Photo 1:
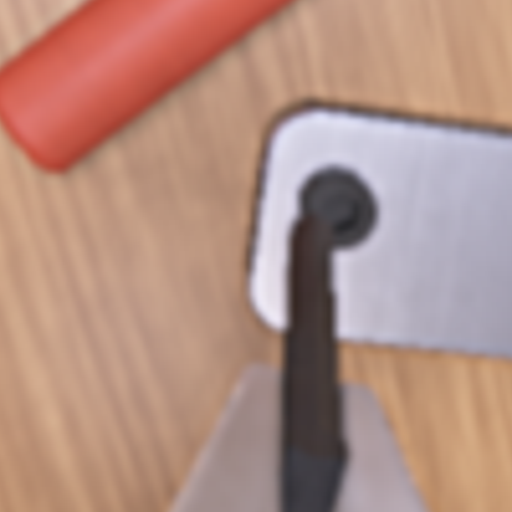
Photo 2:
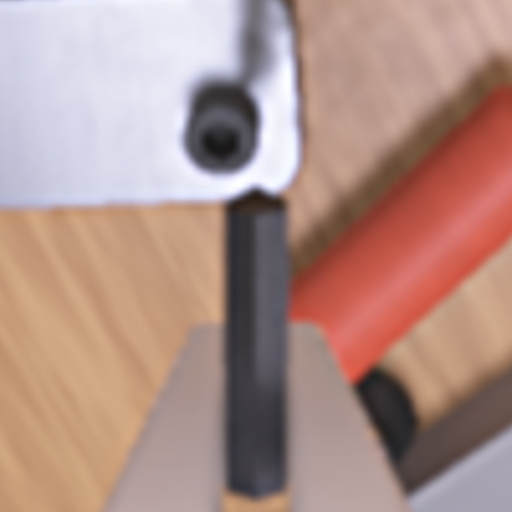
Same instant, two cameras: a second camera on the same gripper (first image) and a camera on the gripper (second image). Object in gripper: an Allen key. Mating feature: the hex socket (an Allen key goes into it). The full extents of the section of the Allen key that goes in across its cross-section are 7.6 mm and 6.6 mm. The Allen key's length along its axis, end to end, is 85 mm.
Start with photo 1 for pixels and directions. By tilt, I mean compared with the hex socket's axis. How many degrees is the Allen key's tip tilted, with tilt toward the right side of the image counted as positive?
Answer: 4.9°
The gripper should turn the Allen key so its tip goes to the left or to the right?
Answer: So the tip goes to the left.
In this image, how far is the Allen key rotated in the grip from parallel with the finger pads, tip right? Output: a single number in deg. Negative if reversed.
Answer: 0.0
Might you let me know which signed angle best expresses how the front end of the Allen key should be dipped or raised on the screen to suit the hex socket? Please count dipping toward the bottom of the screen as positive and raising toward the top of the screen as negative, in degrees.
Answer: +6.3°
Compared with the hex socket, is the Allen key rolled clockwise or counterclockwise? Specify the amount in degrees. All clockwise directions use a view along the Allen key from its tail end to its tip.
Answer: Hard to tell from this view: probably between 24.0° clockwise and 4.0° counterclockwise. I'd look again from closer, or from another side.
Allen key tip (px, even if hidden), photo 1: (309, 233)
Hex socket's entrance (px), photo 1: (340, 213)
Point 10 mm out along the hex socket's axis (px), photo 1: (346, 225)
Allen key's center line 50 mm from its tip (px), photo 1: (310, 360)
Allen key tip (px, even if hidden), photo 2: (256, 204)
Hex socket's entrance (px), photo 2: (220, 142)
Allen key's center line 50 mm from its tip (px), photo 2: (256, 336)
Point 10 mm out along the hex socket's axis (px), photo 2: (215, 167)
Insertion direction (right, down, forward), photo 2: [0.06, -0.50, 0.86]
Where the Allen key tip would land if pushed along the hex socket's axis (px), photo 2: (264, 143)
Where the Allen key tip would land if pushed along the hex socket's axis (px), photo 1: (297, 204)
